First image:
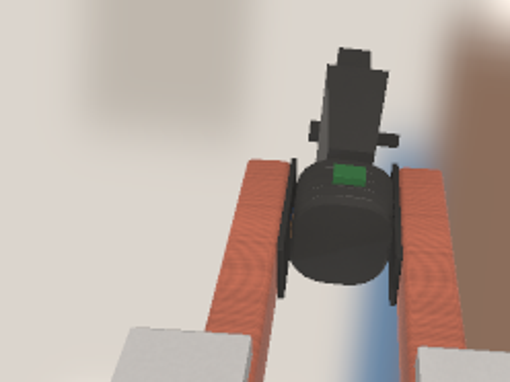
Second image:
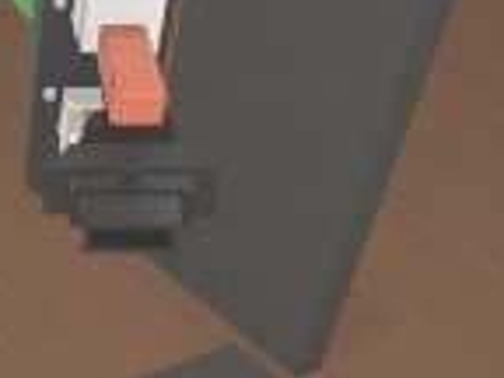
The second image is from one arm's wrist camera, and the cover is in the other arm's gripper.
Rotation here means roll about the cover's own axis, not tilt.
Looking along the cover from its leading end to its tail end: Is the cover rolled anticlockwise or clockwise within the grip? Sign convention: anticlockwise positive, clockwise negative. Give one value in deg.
4

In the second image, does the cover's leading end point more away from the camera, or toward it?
Toward

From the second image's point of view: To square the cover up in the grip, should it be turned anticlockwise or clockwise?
Clockwise
